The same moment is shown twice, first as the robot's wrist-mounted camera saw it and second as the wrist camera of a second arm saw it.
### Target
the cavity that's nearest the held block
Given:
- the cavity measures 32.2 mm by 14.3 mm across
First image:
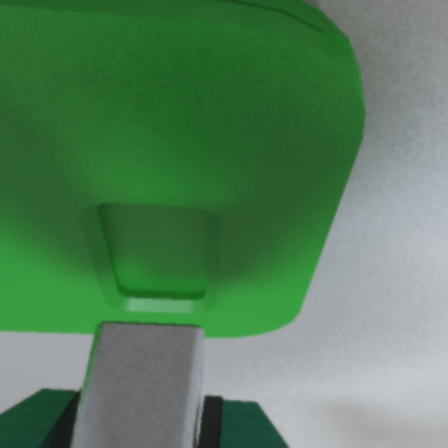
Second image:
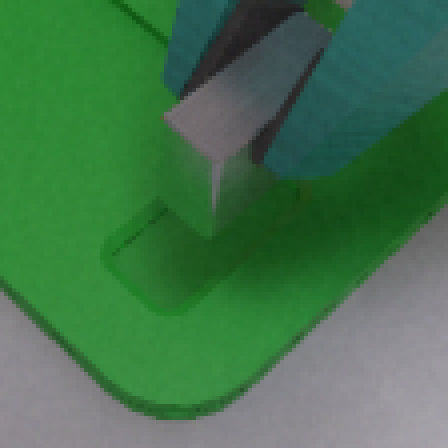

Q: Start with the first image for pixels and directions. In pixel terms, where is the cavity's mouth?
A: (156, 267)
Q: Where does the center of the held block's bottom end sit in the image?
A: (156, 367)
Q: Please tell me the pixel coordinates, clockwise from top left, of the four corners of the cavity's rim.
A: (91, 209), (206, 215), (204, 309), (118, 306)
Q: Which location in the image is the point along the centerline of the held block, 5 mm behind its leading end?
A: (150, 412)
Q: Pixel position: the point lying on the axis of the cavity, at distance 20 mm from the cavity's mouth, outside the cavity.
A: (133, 420)
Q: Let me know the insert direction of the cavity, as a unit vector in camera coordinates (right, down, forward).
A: [0.00, -0.75, 0.66]
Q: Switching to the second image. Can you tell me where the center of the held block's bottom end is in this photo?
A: (246, 163)
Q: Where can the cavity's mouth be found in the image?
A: (208, 221)
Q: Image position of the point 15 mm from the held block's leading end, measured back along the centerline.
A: (256, 105)
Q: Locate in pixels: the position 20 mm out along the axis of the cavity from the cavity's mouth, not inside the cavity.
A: (215, 154)
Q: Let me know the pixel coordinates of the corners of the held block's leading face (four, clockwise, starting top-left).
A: (156, 195), (283, 92), (333, 132), (207, 239)
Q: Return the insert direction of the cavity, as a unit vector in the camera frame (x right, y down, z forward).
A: [-0.02, 0.53, 0.85]
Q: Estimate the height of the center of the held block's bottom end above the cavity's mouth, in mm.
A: 15
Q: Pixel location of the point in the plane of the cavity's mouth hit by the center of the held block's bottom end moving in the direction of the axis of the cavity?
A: (239, 213)
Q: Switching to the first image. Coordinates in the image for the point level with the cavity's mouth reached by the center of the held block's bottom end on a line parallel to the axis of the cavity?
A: (171, 253)
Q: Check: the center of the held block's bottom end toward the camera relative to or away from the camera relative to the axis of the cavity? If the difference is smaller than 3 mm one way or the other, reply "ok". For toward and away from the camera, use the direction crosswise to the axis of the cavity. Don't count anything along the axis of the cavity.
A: Toward
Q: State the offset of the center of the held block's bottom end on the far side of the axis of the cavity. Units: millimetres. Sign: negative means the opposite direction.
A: -5
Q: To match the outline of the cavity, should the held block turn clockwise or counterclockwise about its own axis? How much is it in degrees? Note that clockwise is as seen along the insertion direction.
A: 0.0°
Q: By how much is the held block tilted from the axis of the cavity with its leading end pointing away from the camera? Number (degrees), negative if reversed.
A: 2.1
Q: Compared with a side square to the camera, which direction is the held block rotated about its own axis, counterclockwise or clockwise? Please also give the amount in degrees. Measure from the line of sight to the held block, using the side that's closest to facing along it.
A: 5.2° counterclockwise
